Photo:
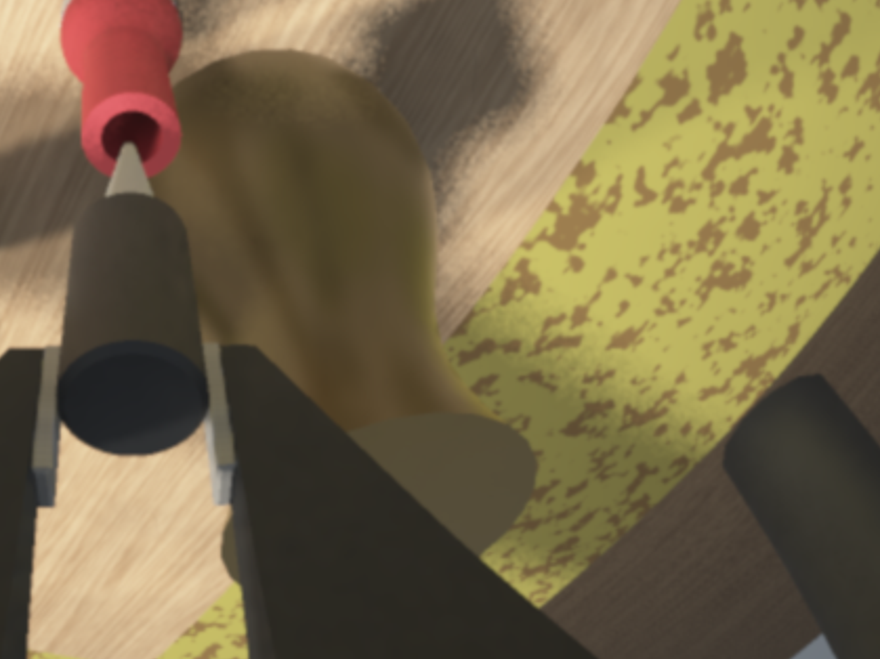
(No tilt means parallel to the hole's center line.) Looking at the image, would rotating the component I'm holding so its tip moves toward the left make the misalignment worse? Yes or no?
No
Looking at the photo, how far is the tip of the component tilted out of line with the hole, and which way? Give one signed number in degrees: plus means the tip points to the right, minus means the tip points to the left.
2°
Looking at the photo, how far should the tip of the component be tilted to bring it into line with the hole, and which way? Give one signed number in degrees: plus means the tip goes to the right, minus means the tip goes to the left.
-2°
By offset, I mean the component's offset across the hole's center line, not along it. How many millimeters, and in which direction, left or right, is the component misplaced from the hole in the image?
0.7 mm, left
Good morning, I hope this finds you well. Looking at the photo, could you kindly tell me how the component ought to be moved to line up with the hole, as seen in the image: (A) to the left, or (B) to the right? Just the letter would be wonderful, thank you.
B
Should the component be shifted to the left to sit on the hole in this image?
No
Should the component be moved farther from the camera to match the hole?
Yes
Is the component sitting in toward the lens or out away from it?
in
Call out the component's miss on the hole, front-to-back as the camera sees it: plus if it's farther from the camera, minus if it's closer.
-1.6 mm
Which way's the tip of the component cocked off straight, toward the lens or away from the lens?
Away
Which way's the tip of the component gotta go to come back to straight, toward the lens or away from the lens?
Toward
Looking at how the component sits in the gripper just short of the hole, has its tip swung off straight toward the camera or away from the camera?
Its tip has swung 6° away from the camera.
